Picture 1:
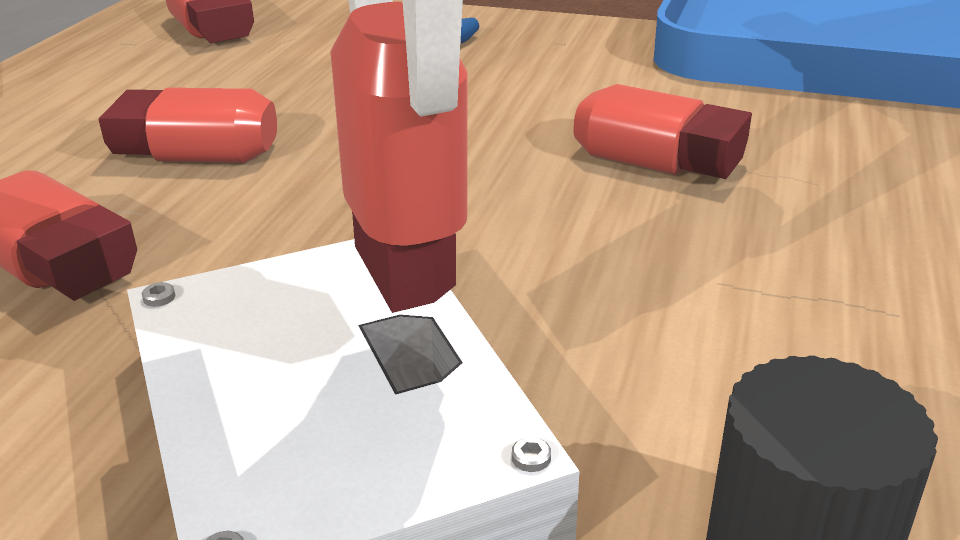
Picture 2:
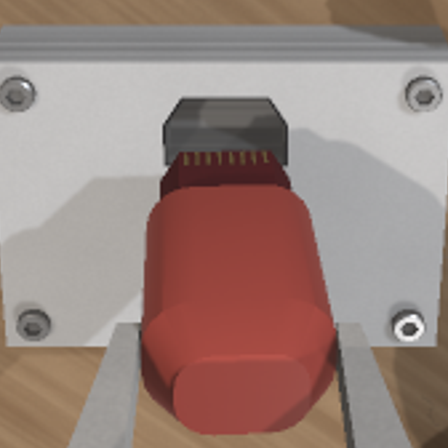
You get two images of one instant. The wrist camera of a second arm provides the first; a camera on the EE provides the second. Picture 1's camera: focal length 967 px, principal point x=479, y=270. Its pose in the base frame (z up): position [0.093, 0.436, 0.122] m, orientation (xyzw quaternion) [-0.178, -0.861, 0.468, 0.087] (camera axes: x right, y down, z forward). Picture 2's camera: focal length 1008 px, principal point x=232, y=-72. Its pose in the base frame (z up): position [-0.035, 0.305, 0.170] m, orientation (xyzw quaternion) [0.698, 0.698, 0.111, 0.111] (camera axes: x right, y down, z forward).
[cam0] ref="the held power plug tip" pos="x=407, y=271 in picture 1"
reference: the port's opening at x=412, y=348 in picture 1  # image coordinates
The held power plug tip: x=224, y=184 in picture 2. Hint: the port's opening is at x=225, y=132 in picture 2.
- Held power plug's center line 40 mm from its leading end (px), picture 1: x=396, y=48
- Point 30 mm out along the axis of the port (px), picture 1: x=402, y=201
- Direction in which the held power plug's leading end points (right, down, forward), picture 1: [-0.01, 0.81, 0.59]
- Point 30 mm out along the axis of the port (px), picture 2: x=224, y=237
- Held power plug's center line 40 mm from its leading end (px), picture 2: x=240, y=369
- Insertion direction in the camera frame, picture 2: [0.00, -0.31, 0.95]
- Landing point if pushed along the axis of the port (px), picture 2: x=225, y=131
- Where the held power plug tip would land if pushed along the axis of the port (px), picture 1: x=412, y=348
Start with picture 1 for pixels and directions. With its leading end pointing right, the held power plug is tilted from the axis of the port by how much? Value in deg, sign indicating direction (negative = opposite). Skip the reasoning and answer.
-1
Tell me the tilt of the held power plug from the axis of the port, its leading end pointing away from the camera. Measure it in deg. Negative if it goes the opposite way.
+3
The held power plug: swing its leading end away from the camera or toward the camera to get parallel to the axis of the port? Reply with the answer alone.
Toward
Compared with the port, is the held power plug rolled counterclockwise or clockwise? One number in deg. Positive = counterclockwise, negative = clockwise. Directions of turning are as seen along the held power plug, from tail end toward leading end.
0
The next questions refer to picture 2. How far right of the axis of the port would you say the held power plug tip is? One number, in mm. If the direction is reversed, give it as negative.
0.0
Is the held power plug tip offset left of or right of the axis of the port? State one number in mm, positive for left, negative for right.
0.0
